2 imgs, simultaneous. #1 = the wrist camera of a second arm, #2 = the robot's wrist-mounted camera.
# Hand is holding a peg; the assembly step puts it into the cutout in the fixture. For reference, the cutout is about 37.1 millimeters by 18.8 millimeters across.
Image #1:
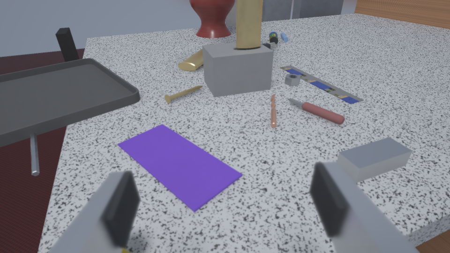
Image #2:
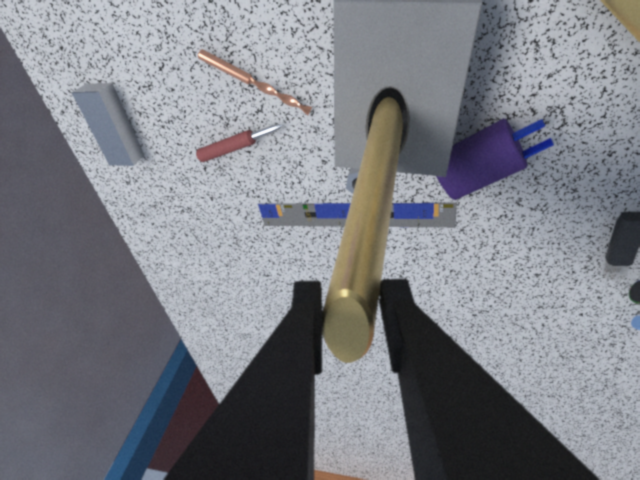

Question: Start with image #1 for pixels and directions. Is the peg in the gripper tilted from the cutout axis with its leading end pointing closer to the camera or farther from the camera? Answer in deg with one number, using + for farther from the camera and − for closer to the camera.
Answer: 0
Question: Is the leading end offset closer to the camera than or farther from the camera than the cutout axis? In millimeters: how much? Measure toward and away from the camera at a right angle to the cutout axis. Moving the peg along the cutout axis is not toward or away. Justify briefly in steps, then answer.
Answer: Image #1: leading end at (248, 47), cutout at (247, 47)
Image #2: leading end at (386, 129), cutout at (387, 126)
Let g be the gap along the axis, d the offset away from image #1's camera, and s the offset to the right in image #1
s ≈ 1.5 mm
In image #1 it looks 0.3 mm out along the axis: 0.97 g + 0.25 d = 0.3
In image #2 it looks 0.1 mm across the axis (right is positive): 0.96 d - 0.27 s = 0.1
Solving: g = 0.2 mm, d = 0.5 mm
Final answer: Farther, 0.5 mm
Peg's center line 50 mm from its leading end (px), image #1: (249, 5)
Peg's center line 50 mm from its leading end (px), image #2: (375, 188)
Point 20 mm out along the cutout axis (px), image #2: (383, 147)
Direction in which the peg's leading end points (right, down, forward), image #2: [0.21, -0.66, 0.72]
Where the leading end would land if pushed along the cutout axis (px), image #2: (386, 129)
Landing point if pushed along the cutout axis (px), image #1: (248, 47)
